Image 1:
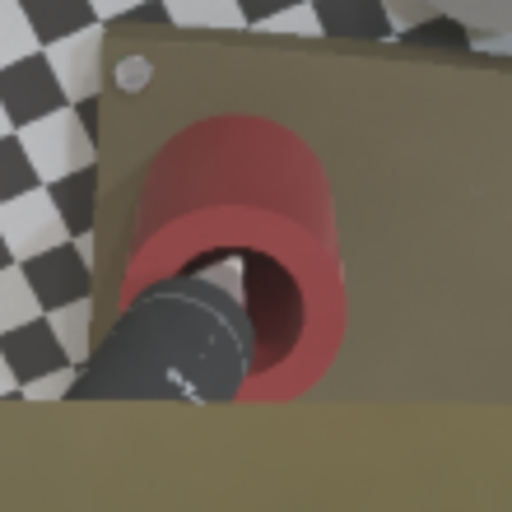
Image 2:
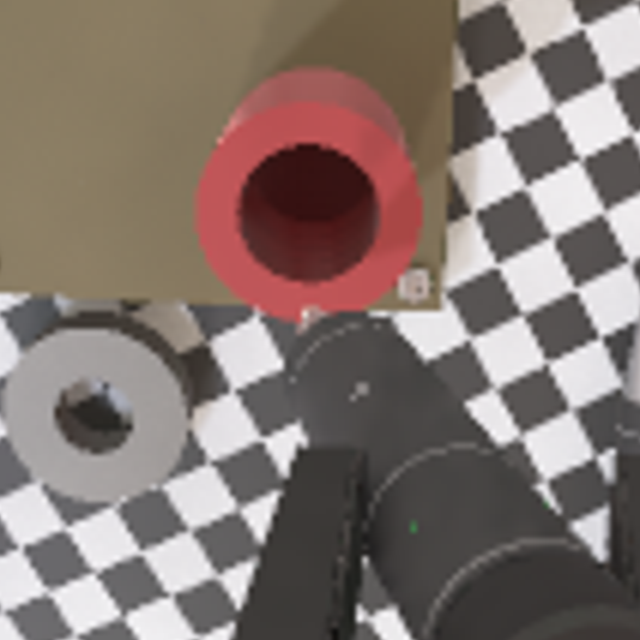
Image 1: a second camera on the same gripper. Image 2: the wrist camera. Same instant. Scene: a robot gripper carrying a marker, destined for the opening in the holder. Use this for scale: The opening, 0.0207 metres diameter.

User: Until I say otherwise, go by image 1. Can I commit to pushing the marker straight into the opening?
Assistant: Not yet. Tilt the marker's back end 11.5° right, pivoting on its leading end. Move the marker 12 mm away from the camera. Then guide it straight in.
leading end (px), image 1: (235, 263)
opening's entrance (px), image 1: (233, 312)
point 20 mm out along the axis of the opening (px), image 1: (231, 371)
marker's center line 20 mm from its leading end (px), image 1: (201, 318)
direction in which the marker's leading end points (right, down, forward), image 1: [0.31, -0.48, 0.82]
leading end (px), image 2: (308, 312)
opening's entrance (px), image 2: (308, 214)
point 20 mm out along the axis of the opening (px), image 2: (305, 246)
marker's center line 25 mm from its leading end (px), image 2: (346, 370)
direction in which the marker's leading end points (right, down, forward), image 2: [-0.31, -0.13, 0.94]
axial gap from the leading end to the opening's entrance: 11 mm
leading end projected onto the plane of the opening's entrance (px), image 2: (310, 292)
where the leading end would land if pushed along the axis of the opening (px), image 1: (235, 236)
